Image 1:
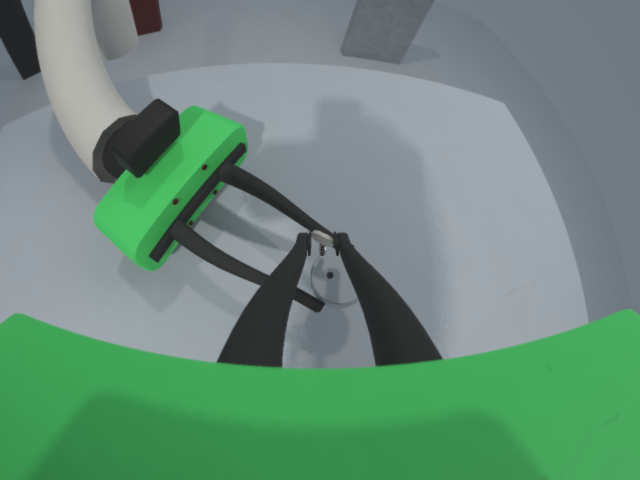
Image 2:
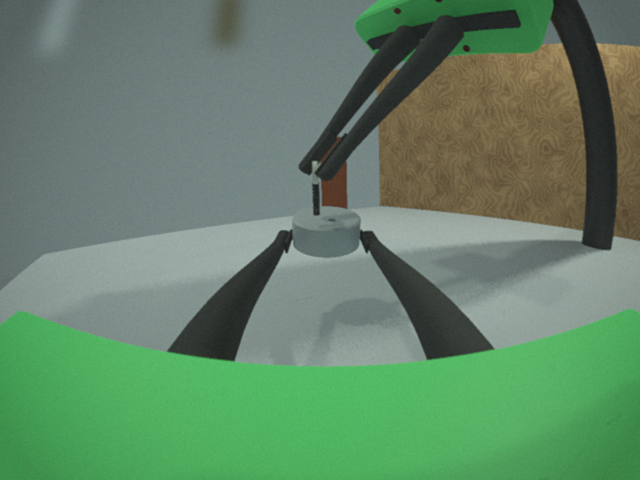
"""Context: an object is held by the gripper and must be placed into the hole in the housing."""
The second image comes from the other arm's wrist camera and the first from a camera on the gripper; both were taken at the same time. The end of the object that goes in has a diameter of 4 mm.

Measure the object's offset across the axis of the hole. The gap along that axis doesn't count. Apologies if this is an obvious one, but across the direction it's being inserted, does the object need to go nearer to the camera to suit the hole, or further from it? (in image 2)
further
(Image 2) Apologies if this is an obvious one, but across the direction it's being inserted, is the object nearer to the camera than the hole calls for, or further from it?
nearer
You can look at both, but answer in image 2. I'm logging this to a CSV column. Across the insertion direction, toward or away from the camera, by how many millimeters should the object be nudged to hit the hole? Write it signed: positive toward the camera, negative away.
-11
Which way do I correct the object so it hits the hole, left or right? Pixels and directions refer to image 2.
right
